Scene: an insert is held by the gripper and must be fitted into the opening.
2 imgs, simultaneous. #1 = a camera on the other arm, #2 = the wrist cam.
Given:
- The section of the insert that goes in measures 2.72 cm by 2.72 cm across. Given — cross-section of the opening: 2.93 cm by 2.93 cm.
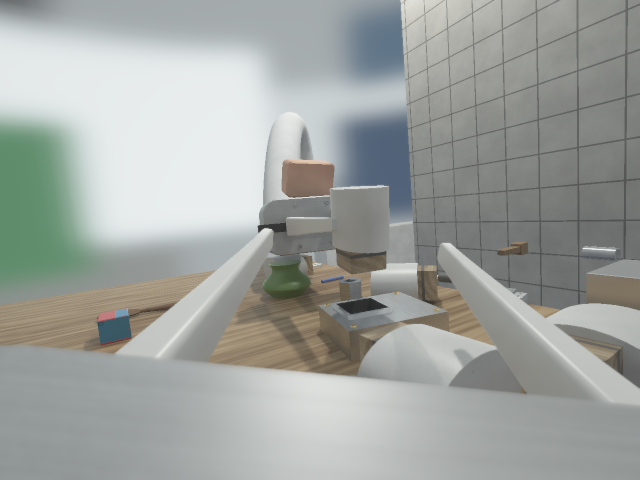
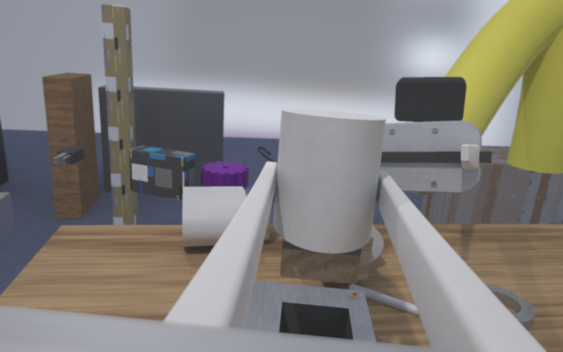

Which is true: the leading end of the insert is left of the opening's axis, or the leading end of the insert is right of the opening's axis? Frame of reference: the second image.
left
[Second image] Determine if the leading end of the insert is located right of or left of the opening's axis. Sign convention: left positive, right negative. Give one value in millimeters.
+2
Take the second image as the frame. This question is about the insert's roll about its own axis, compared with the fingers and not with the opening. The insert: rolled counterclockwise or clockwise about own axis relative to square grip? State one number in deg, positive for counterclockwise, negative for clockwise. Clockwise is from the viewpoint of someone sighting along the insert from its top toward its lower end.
0
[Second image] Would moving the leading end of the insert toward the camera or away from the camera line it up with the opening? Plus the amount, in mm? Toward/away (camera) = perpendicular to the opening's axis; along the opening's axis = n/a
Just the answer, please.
away, 1 mm
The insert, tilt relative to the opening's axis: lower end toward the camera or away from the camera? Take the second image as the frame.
toward
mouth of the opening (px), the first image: (361, 305)
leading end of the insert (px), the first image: (360, 267)
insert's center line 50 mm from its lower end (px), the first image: (358, 199)
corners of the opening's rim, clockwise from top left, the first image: (335, 303), (370, 297), (388, 307), (350, 314)
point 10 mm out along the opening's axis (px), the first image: (360, 292)
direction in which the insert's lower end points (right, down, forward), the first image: [0.06, 0.98, 0.19]
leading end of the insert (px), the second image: (316, 265)
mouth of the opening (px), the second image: (315, 326)
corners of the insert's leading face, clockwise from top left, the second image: (285, 249), (347, 255), (354, 284), (281, 276)
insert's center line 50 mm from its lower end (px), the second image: (330, 136)
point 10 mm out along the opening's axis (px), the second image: (318, 305)
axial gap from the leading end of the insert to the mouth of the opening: 28 mm
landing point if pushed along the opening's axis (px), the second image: (310, 326)
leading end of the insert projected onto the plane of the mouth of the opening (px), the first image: (363, 304)
